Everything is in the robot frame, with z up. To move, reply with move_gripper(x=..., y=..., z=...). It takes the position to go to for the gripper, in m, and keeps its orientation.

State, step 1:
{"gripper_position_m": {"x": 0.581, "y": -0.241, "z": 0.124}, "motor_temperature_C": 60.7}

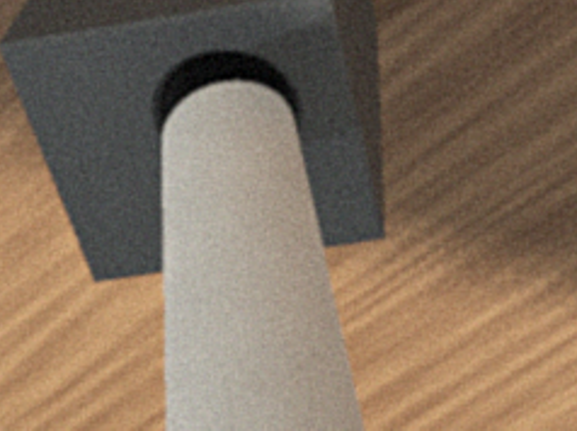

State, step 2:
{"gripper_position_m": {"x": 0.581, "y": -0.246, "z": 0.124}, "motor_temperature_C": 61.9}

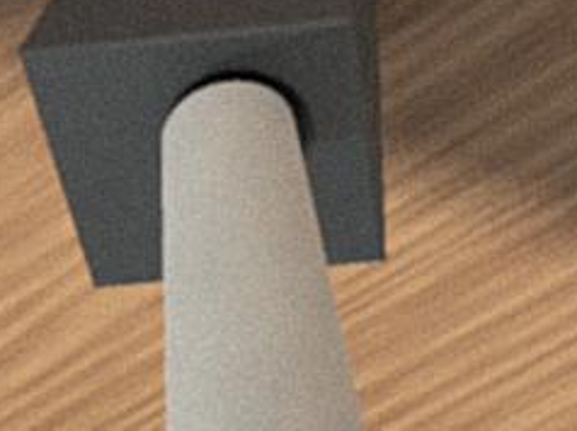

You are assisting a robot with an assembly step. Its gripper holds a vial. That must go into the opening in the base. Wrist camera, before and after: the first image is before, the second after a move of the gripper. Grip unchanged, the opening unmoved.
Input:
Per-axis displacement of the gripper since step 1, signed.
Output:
{"x": 0.000, "y": -0.005, "z": 0.000}
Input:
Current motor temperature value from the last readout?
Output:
61.9 C
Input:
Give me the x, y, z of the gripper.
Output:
{"x": 0.581, "y": -0.246, "z": 0.124}
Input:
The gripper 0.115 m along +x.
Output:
move_gripper(x=0.696, y=-0.246, z=0.124)
